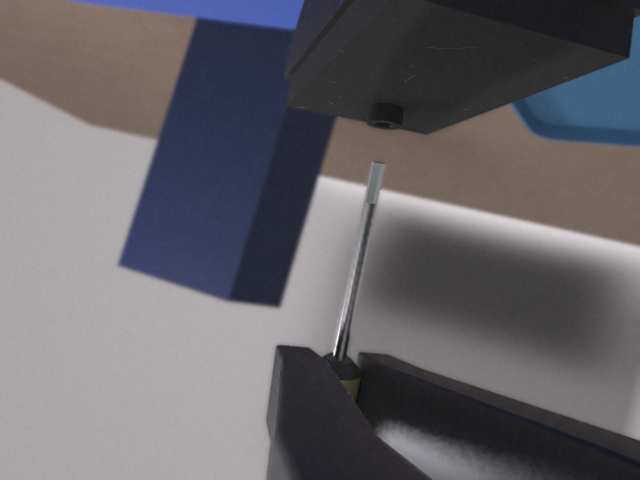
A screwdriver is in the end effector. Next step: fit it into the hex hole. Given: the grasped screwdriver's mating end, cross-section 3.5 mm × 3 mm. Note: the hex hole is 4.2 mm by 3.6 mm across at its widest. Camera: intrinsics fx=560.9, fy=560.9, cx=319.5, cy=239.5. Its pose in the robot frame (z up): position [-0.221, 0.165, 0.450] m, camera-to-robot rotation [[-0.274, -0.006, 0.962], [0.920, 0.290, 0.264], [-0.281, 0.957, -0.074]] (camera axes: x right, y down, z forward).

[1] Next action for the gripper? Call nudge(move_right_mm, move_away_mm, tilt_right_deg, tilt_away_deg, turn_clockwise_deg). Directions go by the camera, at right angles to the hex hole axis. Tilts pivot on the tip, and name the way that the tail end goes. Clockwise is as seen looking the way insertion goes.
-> nudge(0.1, -0.2, 4, -13, 0)
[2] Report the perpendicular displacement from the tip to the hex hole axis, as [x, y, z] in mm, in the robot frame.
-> [-0.2, 0.0, 0.0]
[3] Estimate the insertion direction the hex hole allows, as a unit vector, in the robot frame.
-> [0.00, -0.16, -0.99]
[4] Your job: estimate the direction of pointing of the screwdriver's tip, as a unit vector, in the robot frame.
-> [-0.24, -0.17, -0.96]
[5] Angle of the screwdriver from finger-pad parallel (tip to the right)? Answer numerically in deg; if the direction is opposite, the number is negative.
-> -1
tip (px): [378, 161]
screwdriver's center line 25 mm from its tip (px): [358, 260]
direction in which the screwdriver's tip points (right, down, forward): [0.18, -0.96, -0.20]
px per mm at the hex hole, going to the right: 4.2
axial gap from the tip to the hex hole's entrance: 8.9 mm
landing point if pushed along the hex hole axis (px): [383, 125]
